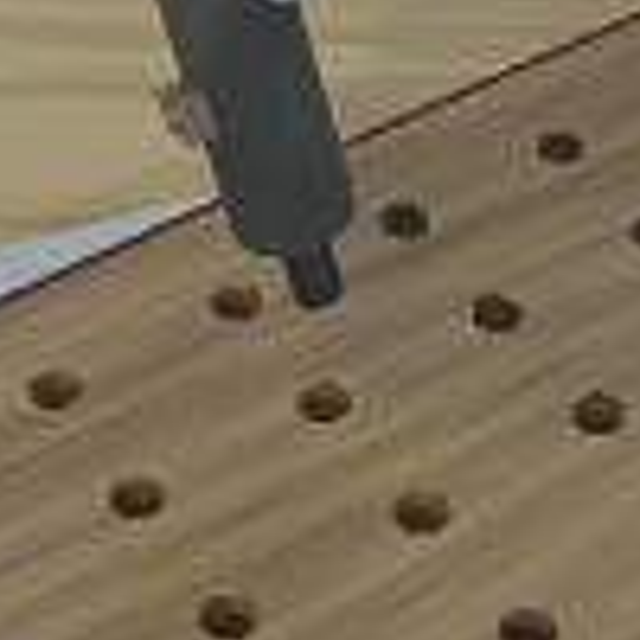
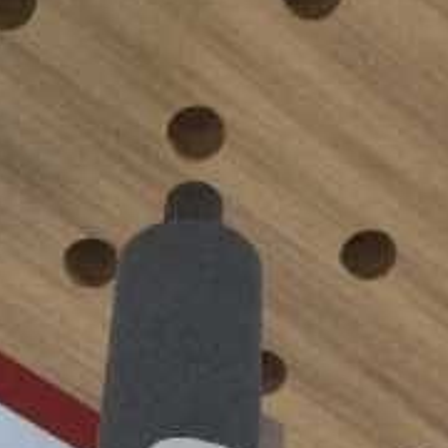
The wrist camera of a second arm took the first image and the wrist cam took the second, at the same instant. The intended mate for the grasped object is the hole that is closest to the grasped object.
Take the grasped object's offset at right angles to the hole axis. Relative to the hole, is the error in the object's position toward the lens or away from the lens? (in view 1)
Away from the lens
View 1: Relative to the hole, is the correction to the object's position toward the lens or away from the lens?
Toward the lens
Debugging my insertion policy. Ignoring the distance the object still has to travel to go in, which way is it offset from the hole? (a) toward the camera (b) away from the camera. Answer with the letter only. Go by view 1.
b
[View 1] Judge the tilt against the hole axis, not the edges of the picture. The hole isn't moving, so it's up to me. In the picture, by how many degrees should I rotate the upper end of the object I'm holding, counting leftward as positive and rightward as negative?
-13°
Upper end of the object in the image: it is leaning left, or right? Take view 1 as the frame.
left
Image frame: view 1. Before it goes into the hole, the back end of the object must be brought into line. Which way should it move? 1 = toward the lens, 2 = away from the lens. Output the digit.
1
